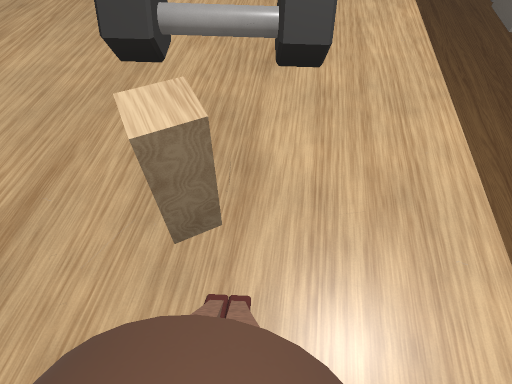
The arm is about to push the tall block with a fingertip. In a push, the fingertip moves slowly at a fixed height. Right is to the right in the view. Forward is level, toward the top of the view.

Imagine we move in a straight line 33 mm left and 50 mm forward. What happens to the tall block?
It slides, and turns clockwise by about 35° (seen from above).

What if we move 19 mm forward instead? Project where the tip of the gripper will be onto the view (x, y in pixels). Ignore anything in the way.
(230, 271)

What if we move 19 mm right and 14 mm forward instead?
(270, 280)
